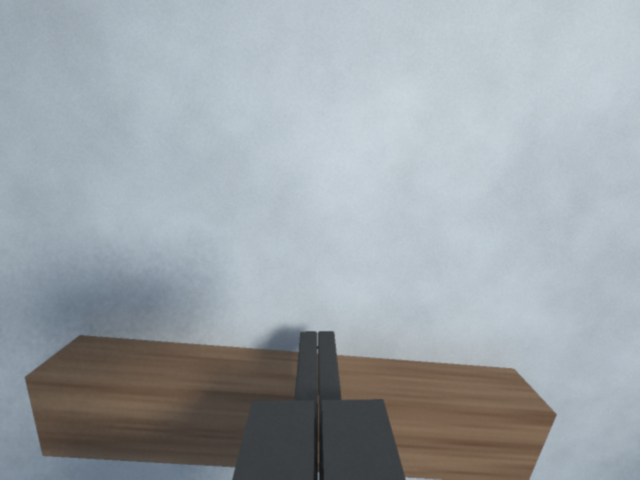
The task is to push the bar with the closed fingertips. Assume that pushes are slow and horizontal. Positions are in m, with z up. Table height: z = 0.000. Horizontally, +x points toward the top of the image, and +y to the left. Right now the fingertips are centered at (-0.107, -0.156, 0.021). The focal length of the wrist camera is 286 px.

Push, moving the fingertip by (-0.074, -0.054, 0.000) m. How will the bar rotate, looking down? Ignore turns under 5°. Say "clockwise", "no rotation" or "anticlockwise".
clockwise
